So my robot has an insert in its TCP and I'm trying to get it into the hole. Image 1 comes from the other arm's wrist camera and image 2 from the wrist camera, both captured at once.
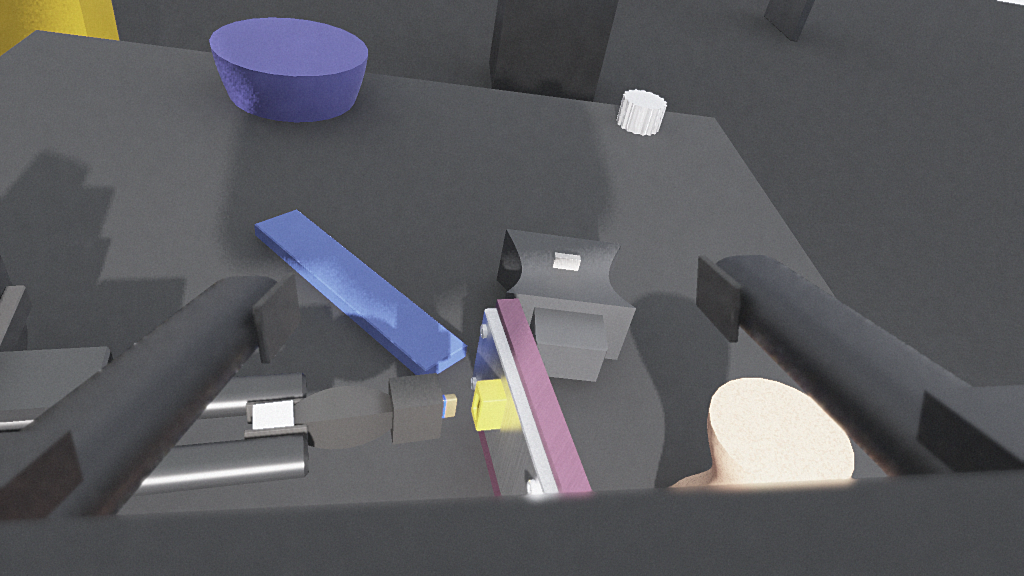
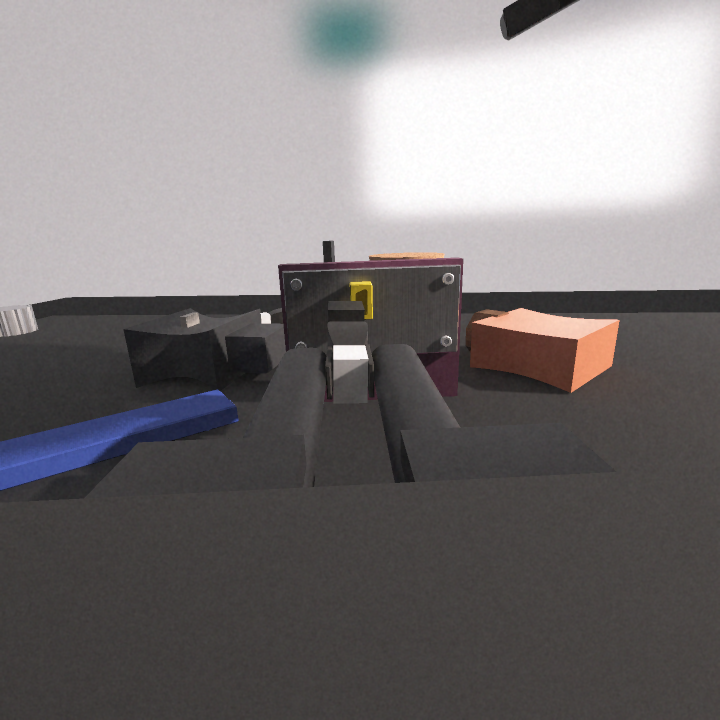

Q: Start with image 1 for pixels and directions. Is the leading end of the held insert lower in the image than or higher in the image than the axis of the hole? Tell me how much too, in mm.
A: higher, 1.3 mm

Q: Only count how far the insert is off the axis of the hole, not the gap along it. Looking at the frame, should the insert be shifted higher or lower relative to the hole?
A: Lower

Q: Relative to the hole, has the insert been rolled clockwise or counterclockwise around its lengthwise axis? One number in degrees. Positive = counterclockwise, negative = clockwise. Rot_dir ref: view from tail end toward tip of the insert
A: -3

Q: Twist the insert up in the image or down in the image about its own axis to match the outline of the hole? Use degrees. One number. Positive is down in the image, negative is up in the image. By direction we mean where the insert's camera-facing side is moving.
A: -3

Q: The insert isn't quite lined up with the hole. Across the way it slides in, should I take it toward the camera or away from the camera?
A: toward

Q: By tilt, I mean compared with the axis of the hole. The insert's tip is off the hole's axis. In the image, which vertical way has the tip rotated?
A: Up
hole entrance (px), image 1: x=476, y=406
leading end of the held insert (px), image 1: x=454, y=403
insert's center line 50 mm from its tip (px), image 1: x=298, y=423
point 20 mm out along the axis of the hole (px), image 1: x=414, y=411
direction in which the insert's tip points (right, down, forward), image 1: [0.95, -0.07, 0.29]
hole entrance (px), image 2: x=361, y=302
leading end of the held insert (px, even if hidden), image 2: x=344, y=321
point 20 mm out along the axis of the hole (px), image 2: x=363, y=311
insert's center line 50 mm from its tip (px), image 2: x=349, y=364
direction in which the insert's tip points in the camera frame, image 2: [-0.06, -0.33, 0.94]
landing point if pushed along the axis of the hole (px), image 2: x=344, y=319
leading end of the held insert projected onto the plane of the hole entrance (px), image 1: x=469, y=402

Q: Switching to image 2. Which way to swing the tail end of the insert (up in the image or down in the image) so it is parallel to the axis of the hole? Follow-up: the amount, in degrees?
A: up, 2°
